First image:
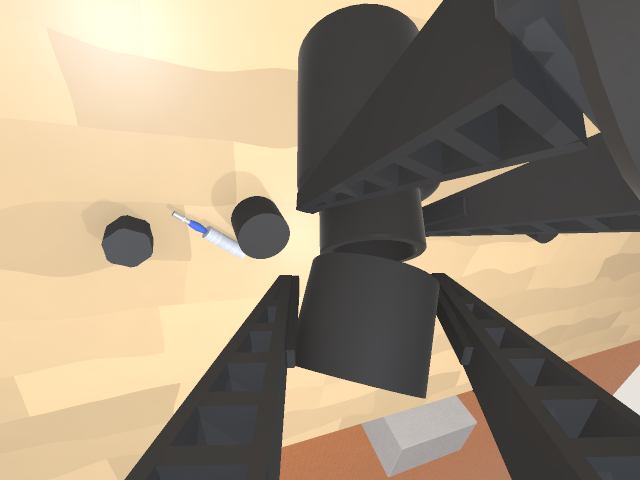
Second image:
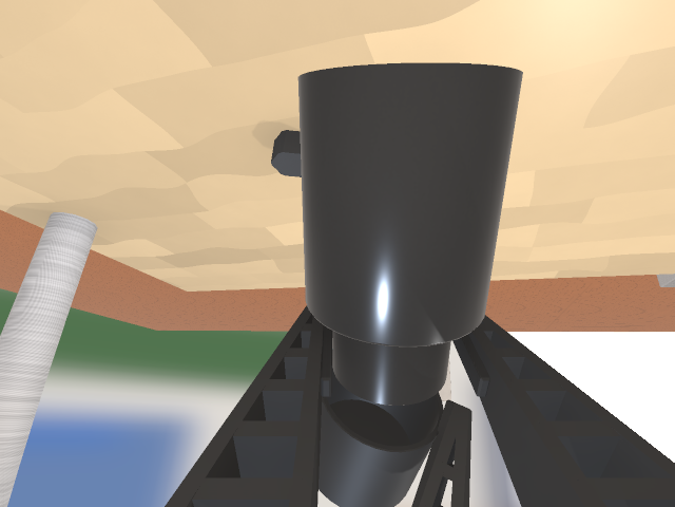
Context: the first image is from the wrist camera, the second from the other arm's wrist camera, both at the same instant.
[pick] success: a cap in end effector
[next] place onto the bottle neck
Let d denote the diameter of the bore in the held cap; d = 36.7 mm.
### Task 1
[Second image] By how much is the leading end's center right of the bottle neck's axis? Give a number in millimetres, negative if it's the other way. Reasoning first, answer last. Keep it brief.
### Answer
Leading end at (381, 390), bottle neck at (388, 366)
Gap along the axis ≈ 7.8 mm
Pushed straight on, it lands at (382, 370)
Its miss has a component of 5.4 px left
Scale that way ≈ 3.28 px/mm
Offset = 5.4 / 3.28 = 1.6 mm
Answer: -1.6
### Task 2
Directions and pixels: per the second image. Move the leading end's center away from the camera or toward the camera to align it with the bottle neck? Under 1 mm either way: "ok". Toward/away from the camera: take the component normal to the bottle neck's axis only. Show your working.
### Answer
The second image: leading end at (381, 390), bottle neck at (388, 366)
The first image: leading end at (373, 275), bottle neck at (372, 253)
Let g be the gap along the axis, d the offset away from the second image's camera, and s the offset to the right in the second image
s ≈ -1.6 mm
In the second image it looks 7.5 mm out along the axis: 0.8 g - 0.6 d - 0.01 s = 7.5
In the first image it looks 6.7 mm out along the axis: 0.96 g + 0.22 d + 0.17 s = 6.7
Solving: g = 7.8 mm, d = -2.1 mm
Answer: away
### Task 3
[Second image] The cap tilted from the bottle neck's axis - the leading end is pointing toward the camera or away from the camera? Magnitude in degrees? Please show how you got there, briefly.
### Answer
Leading end at (381, 390)
30 mm back along its center line: (359, 449)
If it were straight, that would be at (378, 462)
The difference has a component of 8.0 px away from the camera
At about 2.48 px/mm, that's 8.0 / 2.48 = 3.2 mm
Its tail end leans asin(3.2 / 30) = 6° that way, so its leading end points toward the camera
Answer: 6° toward
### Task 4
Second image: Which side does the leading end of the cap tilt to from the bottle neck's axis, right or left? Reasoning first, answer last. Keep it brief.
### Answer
Leading end at (381, 390)
30 mm back along its center line: (359, 449)
If it were straight, that would be at (378, 462)
The difference has a component of 19.3 px left
At about 2.91 px/mm, that's 19.3 / 2.91 = 6.6 mm
Its tail end leans asin(6.6 / 30) = 13° that way, so its leading end points right
Answer: right
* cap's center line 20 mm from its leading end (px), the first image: (361, 339)
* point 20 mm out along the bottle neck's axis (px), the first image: (376, 315)
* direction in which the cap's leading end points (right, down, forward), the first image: [0.23, -0.92, 0.32]
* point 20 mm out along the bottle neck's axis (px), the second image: (385, 416)
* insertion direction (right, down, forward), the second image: [0.00, -0.94, -0.34]
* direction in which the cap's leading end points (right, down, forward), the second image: [0.20, -0.86, -0.46]
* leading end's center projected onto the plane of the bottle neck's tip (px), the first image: (372, 251)
